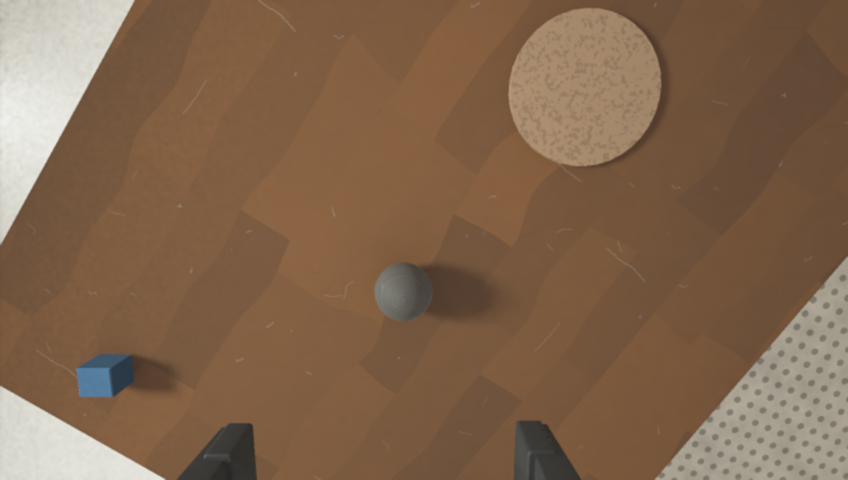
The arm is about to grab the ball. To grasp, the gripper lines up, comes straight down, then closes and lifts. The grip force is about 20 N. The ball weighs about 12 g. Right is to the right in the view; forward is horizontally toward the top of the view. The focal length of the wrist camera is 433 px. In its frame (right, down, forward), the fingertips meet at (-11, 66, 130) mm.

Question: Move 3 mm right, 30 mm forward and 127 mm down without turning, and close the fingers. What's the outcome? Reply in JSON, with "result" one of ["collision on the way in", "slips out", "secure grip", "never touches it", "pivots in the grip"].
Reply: {"result": "secure grip"}
